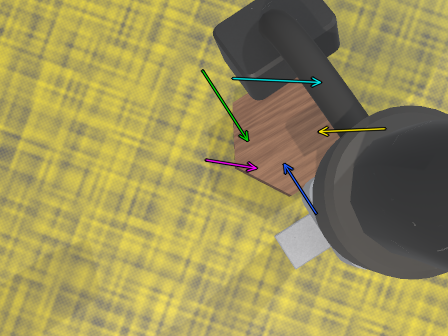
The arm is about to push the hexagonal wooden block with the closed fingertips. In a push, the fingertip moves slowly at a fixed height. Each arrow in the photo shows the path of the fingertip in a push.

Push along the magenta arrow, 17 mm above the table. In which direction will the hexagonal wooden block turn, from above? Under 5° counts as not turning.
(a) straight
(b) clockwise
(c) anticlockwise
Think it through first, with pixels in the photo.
The push goes from (206, 160) to (255, 168).
In the photo, it goes mostly right.
The center of mass is at (287, 134).
The push's line passes below the center of mass.
Pushing right, below the center of mass, turns it counterclockwise.
Answer: c
